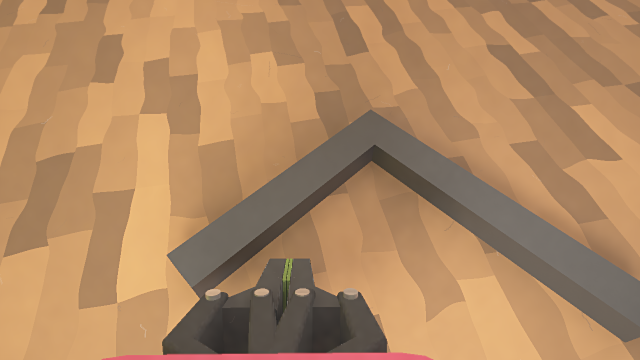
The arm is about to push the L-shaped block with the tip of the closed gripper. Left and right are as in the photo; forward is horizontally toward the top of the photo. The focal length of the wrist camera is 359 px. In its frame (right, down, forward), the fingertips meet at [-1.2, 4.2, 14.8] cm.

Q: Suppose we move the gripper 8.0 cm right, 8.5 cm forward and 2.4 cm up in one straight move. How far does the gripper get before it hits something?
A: All the way

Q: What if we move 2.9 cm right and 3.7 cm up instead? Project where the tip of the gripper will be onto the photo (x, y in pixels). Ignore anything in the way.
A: [371, 240]

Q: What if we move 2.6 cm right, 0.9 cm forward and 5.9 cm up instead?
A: [366, 178]

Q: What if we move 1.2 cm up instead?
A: [288, 271]
